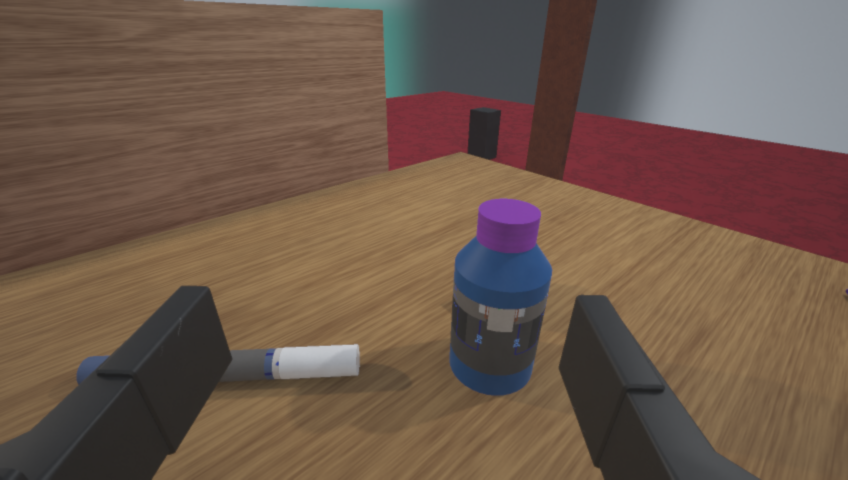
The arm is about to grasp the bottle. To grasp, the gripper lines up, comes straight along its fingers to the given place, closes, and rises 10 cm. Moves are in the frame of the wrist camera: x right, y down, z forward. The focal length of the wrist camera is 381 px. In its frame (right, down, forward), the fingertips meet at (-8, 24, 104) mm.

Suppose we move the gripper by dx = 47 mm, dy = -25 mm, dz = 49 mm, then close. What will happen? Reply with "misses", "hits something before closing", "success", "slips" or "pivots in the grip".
misses

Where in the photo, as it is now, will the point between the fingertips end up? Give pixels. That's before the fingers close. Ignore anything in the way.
(521, 239)

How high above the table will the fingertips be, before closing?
94 mm
